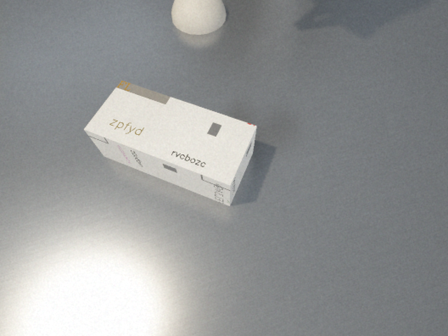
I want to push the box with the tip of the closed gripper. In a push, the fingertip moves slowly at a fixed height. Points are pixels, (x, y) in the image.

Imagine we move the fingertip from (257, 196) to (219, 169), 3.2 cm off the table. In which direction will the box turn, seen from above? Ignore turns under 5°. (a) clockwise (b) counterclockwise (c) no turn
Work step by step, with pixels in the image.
In the image, it goes mostly left.
The center of mass is at (174, 142). Projected to the push's height, it's at (173, 136).
The push's line passes through the center of mass.
Pushing left, through the center of mass, slides it with almost no turn.
Answer: c
